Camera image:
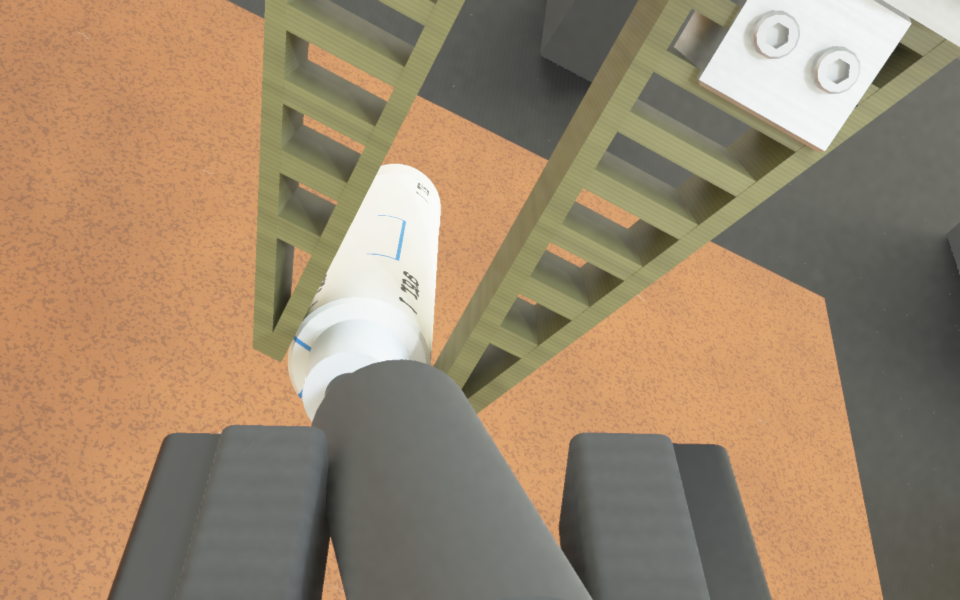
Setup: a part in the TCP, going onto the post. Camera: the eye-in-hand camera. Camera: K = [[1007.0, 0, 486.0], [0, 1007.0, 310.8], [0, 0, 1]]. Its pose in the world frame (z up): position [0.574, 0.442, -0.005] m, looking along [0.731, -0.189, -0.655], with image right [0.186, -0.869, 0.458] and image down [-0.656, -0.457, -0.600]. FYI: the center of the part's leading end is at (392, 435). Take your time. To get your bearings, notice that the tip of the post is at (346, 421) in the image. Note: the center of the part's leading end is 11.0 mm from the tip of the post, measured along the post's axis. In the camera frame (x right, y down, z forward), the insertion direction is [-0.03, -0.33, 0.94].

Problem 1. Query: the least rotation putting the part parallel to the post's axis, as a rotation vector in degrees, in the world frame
[-5, -6, -11]

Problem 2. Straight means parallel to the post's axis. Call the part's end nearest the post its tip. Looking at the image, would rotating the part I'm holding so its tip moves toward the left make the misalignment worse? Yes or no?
Yes

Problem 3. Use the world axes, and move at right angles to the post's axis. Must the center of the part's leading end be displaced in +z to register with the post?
No

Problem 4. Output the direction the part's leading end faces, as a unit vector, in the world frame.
[0.83, 0.22, -0.52]

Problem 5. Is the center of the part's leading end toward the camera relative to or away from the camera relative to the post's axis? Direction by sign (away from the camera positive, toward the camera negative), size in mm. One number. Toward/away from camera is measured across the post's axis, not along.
-4.7

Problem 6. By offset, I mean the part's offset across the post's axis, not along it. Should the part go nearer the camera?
No

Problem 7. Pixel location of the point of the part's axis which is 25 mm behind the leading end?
(445, 559)

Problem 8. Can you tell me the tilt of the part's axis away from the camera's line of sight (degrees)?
28°

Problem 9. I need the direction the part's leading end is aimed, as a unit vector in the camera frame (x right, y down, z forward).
[-0.27, -0.33, 0.90]

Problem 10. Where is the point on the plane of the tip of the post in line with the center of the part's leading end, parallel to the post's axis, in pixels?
(397, 394)

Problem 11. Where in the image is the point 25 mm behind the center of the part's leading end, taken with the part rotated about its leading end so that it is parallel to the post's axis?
(375, 563)
